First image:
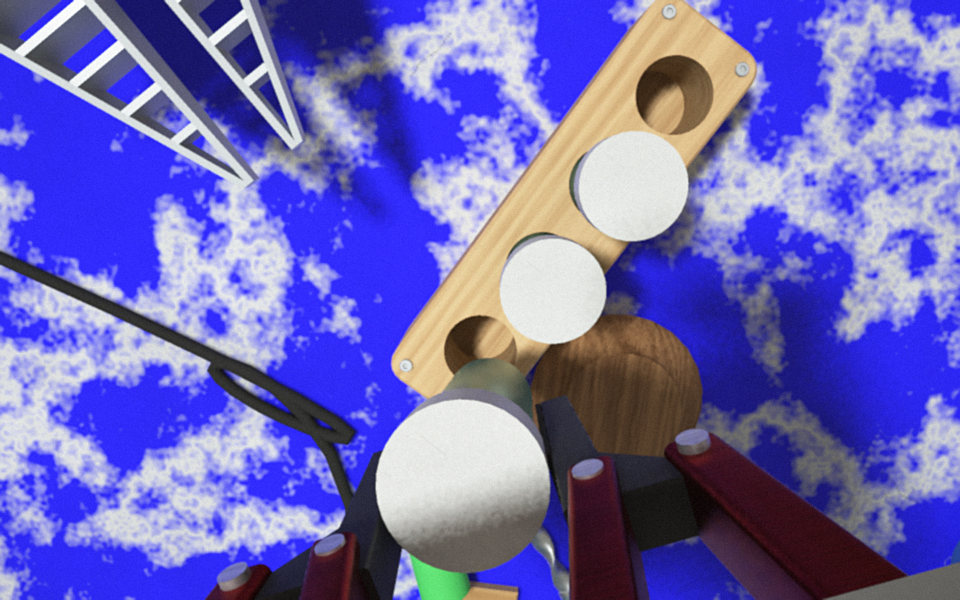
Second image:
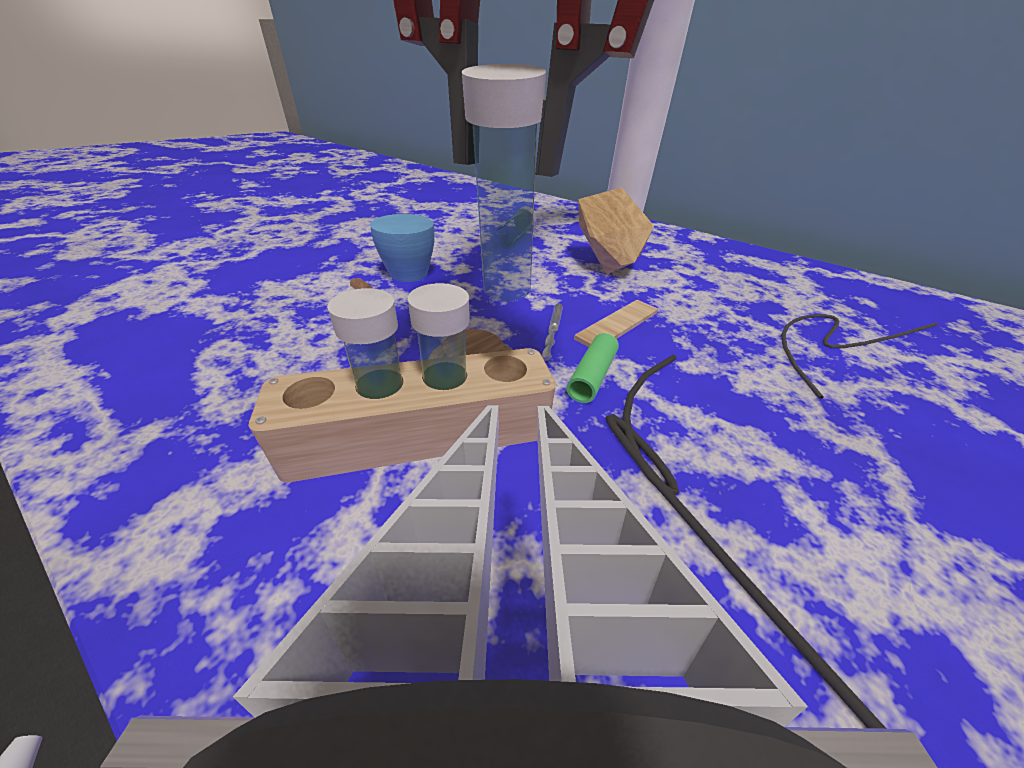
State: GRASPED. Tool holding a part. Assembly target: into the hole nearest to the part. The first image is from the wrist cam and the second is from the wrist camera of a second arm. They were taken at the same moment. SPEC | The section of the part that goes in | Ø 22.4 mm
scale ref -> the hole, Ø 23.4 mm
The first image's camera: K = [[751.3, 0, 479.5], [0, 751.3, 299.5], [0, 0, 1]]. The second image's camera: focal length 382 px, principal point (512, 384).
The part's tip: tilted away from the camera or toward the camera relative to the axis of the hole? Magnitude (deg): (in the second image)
Away, 8 deg

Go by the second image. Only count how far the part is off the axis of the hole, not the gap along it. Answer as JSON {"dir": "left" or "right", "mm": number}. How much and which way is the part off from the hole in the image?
{"dir": "left", "mm": 1}

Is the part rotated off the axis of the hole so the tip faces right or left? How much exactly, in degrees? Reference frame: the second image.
Right, 3 deg

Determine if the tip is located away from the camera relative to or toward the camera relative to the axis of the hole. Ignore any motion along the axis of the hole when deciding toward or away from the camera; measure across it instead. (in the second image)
Away

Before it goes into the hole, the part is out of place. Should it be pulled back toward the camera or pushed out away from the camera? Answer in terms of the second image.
Pulled back
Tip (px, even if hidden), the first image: (489, 400)
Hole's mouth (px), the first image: (480, 351)
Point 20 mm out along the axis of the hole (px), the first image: (478, 366)
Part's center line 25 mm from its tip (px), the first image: (483, 418)
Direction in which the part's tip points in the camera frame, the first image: [0.06, -0.03, 1.00]
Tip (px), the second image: (507, 289)
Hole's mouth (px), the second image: (505, 368)
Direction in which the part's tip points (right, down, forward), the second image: [0.00, 0.67, 0.74]
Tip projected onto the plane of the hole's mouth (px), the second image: (503, 363)
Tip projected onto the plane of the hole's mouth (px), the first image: (490, 358)

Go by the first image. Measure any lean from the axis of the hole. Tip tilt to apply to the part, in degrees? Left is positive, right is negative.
+2°

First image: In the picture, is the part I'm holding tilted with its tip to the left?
No

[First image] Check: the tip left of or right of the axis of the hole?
Right

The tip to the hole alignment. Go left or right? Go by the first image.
Left
